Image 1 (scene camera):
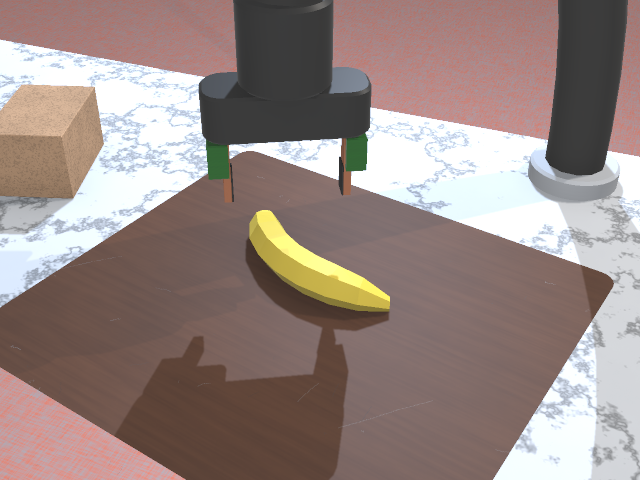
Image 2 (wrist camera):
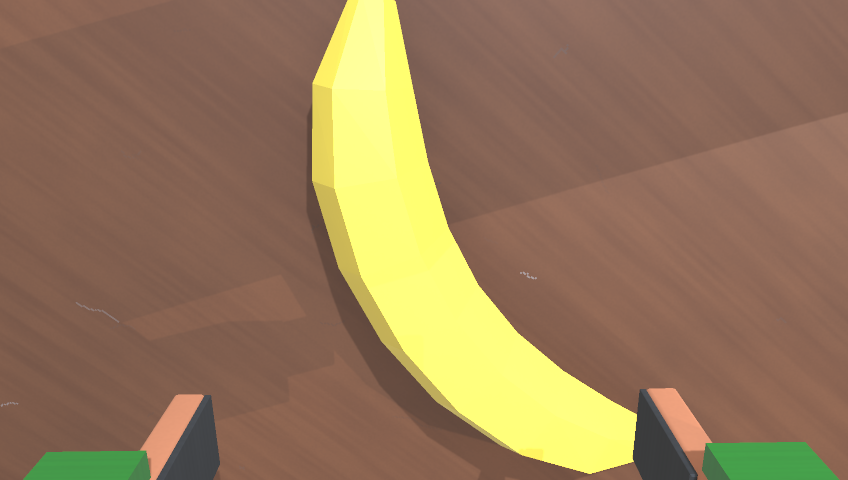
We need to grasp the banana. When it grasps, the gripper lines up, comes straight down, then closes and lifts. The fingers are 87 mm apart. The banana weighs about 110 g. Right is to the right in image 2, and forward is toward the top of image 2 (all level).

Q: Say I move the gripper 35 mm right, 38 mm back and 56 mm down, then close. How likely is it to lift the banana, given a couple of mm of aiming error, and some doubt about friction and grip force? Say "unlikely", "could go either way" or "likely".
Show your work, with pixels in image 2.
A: Open fingertips: (396, 426) and (680, 423)
Their height above the table: 26 mm
Way in: clear.
The fingers overlap it by 4 mm from their tips.
They meet a corner or a slope.
That's too steep for friction to hold.
Answer: unlikely

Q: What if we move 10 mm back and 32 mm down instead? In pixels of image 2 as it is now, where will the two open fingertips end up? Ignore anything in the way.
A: (256, 390) and (593, 385)

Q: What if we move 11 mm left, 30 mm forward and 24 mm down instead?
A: (185, 251) and (567, 246)

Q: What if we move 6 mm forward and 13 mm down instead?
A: (230, 372) and (619, 367)

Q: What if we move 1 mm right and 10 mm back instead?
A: (225, 471) and (634, 465)

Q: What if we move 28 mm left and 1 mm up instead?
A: (79, 433) and (503, 428)
